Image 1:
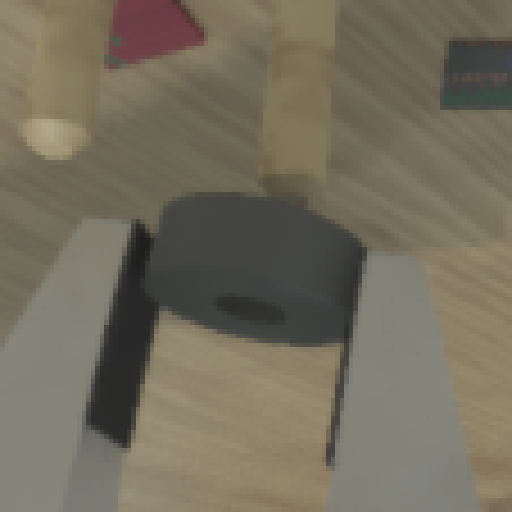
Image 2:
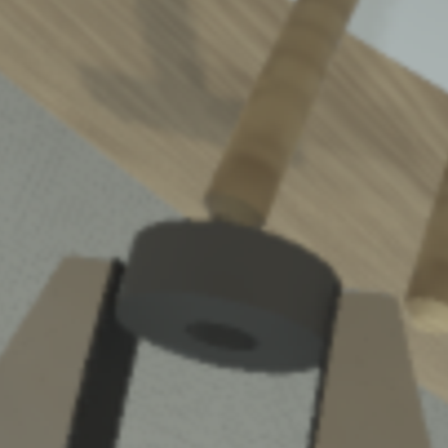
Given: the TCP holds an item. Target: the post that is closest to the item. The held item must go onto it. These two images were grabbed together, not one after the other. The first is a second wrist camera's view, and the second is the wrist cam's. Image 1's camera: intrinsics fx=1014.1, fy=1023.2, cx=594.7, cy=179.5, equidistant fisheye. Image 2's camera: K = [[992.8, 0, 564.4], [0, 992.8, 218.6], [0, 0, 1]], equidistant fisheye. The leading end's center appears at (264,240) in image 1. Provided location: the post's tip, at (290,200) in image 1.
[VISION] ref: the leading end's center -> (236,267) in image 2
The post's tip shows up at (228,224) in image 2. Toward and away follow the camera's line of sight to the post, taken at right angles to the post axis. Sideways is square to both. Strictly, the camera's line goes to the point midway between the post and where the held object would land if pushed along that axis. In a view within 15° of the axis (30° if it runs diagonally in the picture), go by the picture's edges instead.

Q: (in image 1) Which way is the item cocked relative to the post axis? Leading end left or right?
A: right
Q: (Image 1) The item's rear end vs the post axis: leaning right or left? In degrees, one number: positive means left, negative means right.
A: 8
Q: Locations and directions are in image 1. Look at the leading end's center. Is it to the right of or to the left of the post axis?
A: left
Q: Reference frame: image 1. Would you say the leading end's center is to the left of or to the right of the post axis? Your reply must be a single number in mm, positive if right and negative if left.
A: -3
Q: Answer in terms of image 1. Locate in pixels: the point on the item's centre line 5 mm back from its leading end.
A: (256,277)
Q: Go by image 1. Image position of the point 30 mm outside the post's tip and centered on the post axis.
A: (282,437)
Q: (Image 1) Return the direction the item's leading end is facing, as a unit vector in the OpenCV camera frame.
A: [0.07, -0.89, 0.46]
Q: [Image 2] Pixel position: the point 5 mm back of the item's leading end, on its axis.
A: (228,304)
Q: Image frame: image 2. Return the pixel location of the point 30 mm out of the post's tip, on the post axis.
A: (146,441)
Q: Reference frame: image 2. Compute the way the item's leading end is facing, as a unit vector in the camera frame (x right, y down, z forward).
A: [0.07, -0.89, 0.46]
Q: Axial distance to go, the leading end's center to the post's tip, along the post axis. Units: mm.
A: 5 mm
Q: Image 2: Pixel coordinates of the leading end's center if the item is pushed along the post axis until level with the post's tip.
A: (250,231)
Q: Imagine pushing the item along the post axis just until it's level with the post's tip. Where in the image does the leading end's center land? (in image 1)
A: (267,200)
